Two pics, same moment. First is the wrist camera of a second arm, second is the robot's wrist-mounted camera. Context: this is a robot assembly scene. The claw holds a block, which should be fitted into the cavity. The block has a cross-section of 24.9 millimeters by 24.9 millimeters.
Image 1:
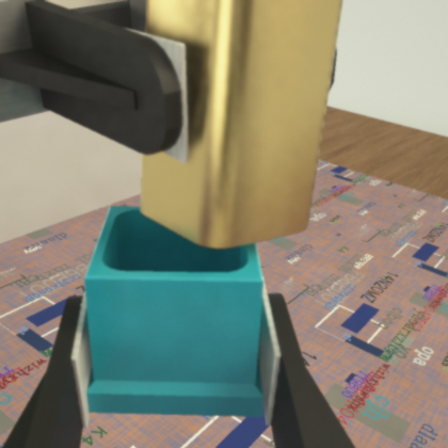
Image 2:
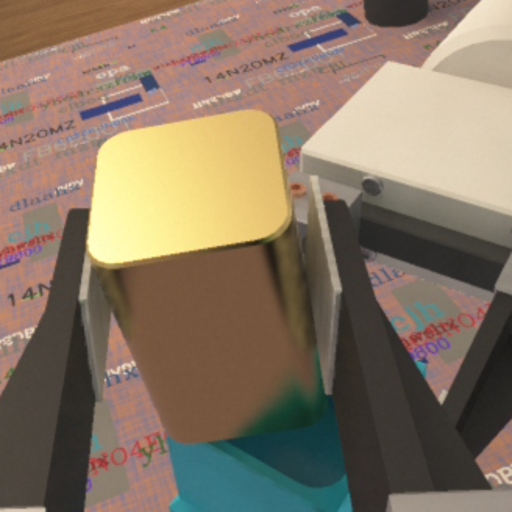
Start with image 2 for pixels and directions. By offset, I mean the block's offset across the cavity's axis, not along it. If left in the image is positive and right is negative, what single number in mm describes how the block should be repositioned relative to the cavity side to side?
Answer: -8 mm
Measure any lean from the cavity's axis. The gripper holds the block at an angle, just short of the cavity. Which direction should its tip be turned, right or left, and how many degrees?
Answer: Left, 6 degrees
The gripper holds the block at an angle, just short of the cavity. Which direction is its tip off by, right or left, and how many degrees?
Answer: Right, 6 degrees
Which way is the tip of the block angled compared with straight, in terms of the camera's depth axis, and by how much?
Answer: Away from the camera, 3°
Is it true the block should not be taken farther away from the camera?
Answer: Yes
